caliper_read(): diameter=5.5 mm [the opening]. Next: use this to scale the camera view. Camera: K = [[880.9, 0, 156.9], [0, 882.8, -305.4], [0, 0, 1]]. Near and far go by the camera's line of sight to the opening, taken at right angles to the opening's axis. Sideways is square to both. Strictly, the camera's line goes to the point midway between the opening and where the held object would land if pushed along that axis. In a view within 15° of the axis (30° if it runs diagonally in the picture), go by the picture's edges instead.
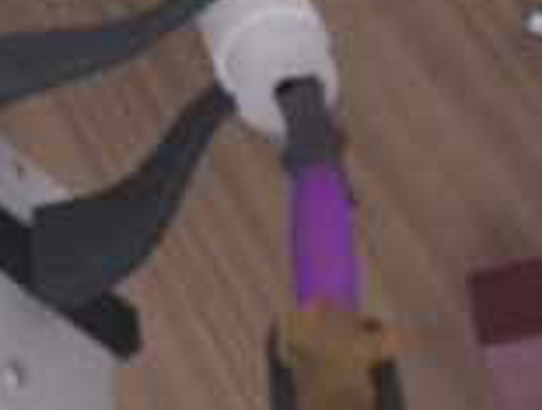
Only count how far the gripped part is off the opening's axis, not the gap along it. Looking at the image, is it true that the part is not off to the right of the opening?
No
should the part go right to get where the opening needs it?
no
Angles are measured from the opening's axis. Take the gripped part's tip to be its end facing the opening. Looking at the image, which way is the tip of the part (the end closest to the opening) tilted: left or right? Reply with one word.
right
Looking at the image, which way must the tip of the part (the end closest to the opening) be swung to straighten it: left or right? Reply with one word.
left
